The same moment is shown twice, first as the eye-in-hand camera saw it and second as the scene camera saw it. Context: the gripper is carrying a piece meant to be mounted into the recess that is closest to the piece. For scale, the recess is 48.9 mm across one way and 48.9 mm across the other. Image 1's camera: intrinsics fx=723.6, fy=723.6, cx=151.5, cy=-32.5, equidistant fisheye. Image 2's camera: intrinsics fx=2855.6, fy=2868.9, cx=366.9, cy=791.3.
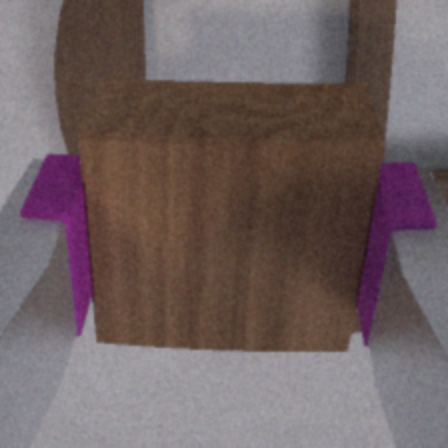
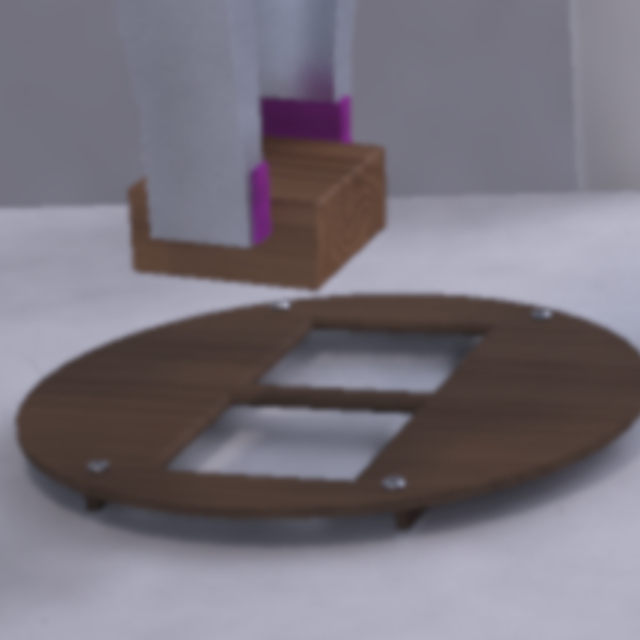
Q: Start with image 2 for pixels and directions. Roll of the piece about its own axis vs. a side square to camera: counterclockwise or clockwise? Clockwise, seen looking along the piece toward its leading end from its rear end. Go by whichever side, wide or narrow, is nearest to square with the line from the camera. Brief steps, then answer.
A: Across its leading end, its midline runs from x=174, y=242 to x=350, y=260
Square to the camera, that would run from x=167, y=254 to x=356, y=248
So it's rolled about 22° clockwise
So: clockwise
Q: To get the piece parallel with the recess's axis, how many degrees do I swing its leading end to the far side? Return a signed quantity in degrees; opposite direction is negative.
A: -3
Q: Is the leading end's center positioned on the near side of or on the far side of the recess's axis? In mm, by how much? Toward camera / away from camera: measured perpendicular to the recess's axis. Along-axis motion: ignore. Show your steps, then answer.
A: Image 2: leading end at x=262, y=251, recess at x=288, y=434
Image 1: leading end at x=229, y=189, recess at x=246, y=93
Let g be the gap along the axis, d the offset away from image 2's camera, and s the offset to the right in image 2
s ≈ -2.4 mm
In image 2 it looks 42.1 mm out along the axis: 0.94 g + 0.34 d = 42.1
In image 1 it looks -4.5 mm across the axis (right is positive): 0.96 d + 0.29 s = -4.5
Solving: g = 46.2 mm, d = -4.0 mm
So: 4.0 mm to the near side
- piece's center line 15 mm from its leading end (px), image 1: x=227, y=240
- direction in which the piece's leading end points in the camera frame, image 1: [0.11, -0.30, 0.95]
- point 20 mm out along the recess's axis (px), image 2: x=281, y=353
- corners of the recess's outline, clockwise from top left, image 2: x=154, y=465, x=230, y=395, x=416, y=404, x=350, y=476
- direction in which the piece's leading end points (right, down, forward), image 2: [0.02, 0.87, 0.49]
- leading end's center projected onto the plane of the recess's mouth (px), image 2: x=278, y=441
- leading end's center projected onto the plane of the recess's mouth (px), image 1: x=227, y=91
